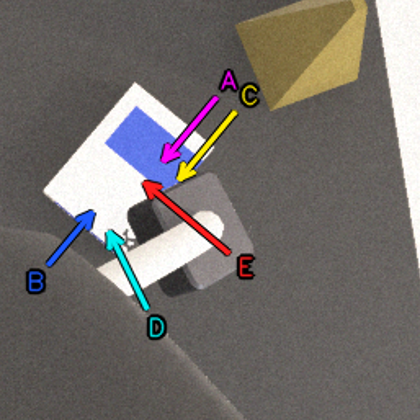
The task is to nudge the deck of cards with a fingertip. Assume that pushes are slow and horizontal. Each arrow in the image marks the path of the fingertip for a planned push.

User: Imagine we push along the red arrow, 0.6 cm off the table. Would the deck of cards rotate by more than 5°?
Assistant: No.
